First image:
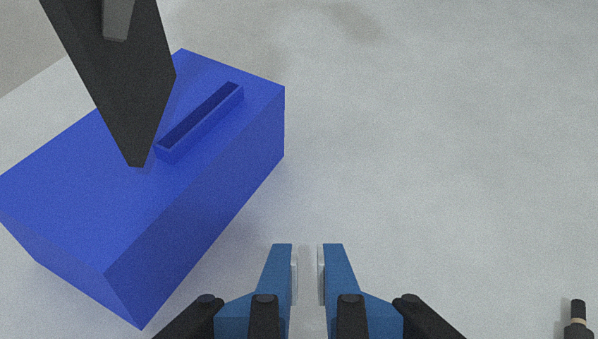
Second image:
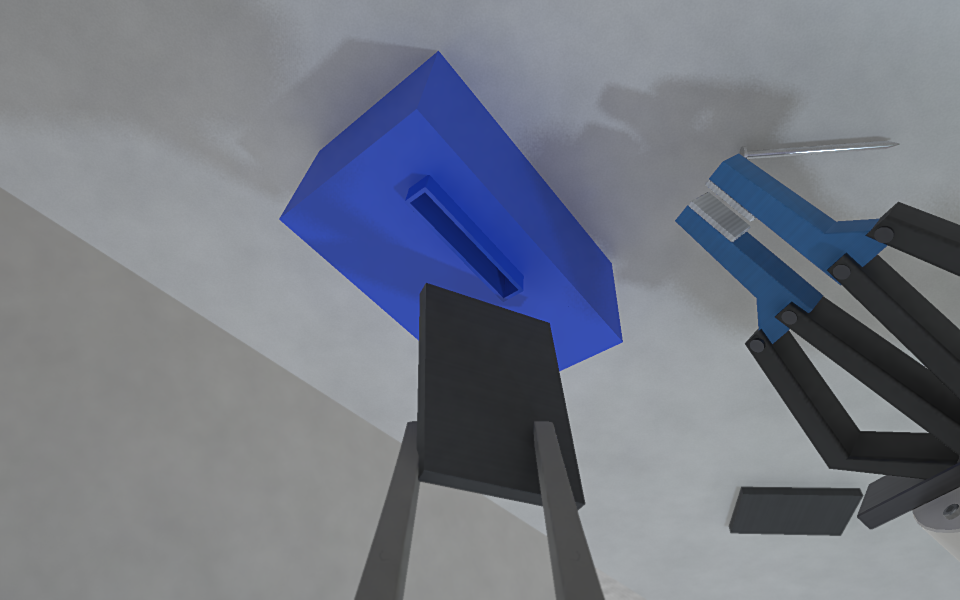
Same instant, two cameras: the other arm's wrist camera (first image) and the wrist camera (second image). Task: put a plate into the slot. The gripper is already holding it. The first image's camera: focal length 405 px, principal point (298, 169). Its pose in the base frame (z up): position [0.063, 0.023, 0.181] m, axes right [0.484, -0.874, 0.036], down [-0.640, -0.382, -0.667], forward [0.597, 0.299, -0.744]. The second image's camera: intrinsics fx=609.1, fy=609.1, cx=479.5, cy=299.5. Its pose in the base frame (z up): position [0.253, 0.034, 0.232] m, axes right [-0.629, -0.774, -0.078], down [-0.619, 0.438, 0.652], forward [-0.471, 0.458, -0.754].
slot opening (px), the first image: (201, 112)
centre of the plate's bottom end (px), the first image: (154, 117)
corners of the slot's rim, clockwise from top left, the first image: (156, 143), (228, 80), (239, 85), (169, 149)
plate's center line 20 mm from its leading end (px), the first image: (141, 82)
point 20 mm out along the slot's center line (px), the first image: (194, 74)
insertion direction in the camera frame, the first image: [-0.04, 0.67, 0.74]
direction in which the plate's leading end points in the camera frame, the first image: [-0.04, 0.55, 0.83]
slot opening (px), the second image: (466, 248)
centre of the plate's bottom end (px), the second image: (486, 308)
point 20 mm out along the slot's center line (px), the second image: (461, 285)
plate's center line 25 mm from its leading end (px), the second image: (491, 361)
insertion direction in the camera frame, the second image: [0.08, -0.65, 0.75]
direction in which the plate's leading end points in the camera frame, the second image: [-0.06, -0.69, 0.73]
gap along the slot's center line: 8.5 mm
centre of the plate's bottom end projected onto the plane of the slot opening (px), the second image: (488, 292)
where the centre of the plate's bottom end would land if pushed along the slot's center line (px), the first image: (159, 133)
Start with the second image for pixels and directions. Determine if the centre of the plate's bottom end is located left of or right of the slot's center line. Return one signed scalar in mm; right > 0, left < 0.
9.7
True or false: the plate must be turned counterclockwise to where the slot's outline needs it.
False
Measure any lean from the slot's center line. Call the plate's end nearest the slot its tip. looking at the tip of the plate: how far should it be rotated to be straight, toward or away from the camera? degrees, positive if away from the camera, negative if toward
+2°
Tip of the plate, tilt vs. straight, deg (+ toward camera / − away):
2°
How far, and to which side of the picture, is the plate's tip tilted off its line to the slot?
8° to the left
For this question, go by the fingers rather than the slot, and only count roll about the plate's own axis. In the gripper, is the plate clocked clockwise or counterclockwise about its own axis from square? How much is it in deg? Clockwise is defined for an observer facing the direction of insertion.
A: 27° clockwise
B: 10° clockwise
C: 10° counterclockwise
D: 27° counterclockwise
A
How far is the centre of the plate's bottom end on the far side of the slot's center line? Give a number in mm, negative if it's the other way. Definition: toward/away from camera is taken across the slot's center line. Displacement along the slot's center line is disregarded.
18.8
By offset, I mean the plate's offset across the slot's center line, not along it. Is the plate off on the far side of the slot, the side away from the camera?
Yes
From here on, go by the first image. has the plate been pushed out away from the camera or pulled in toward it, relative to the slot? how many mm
pulled in toward the camera, 8.5 mm
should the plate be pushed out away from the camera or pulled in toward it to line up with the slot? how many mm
pushed out away from the camera, 8.5 mm
